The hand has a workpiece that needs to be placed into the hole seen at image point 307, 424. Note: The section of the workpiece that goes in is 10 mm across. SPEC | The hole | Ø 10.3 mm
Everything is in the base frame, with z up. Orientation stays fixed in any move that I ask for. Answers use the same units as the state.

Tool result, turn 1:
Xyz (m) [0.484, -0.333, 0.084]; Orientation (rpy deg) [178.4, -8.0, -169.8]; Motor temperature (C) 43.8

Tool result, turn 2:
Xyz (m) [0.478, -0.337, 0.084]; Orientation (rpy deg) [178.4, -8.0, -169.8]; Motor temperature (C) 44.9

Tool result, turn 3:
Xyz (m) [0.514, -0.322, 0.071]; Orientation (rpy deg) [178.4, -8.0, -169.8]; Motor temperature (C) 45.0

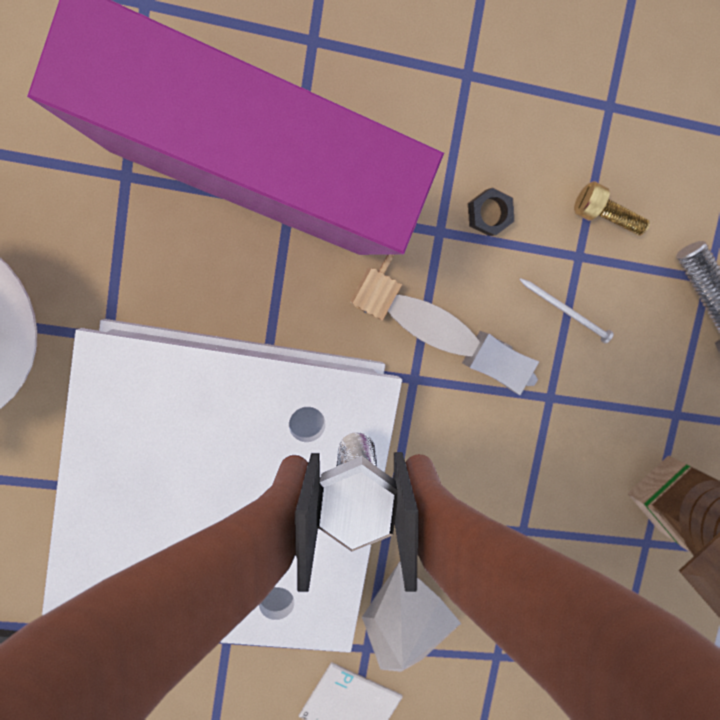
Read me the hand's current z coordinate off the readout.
0.071 m
